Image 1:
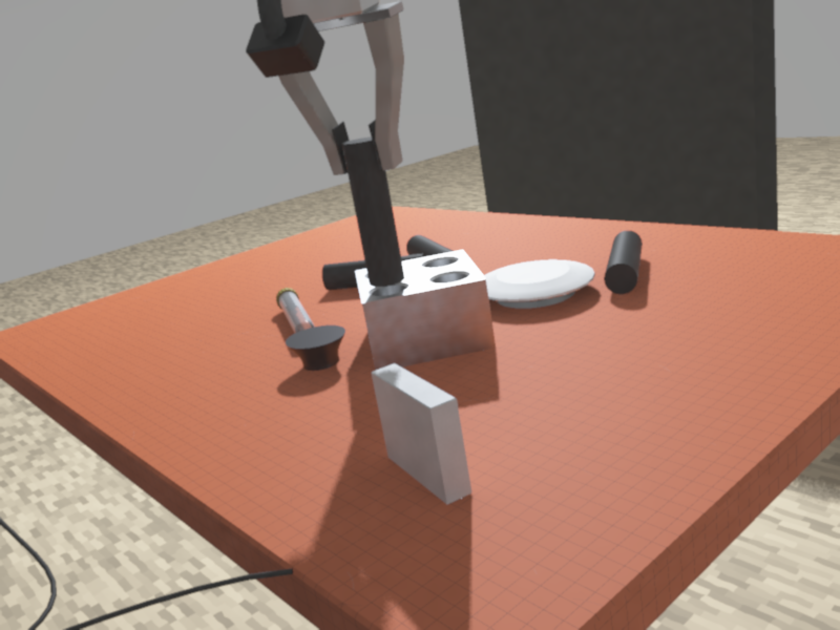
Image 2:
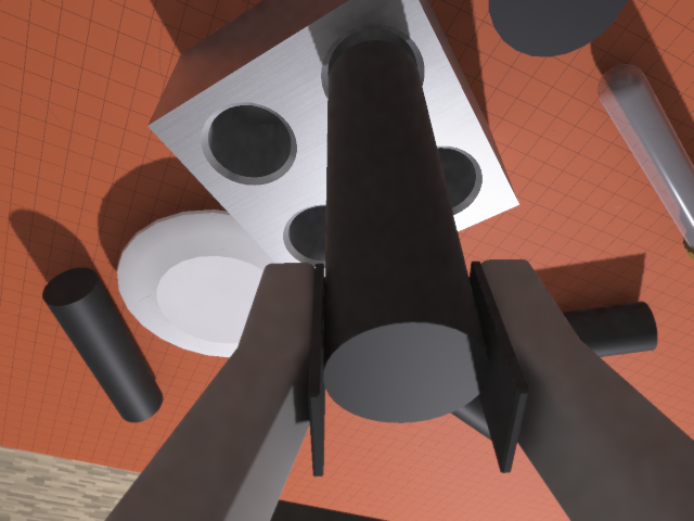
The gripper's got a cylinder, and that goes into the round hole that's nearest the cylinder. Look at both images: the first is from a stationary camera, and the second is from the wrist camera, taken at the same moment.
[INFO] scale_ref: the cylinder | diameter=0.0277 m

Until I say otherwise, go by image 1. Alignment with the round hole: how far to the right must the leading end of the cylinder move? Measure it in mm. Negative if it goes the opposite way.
0.1
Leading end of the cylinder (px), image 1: (387, 280)
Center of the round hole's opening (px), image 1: (388, 288)
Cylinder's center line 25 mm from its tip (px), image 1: (381, 249)
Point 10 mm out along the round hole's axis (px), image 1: (386, 276)
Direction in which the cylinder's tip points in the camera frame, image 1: [0.16, 0.93, 0.32]
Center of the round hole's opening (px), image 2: (372, 76)
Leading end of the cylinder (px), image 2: (373, 85)
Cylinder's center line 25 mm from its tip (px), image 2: (378, 128)
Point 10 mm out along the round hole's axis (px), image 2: (374, 91)
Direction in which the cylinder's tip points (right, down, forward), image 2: [-0.02, -0.68, 0.74]
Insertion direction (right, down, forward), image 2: [-0.02, -0.68, 0.74]
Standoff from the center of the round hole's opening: 6.4 mm
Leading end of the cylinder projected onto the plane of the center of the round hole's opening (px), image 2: (372, 76)
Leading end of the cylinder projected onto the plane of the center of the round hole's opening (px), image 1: (388, 288)
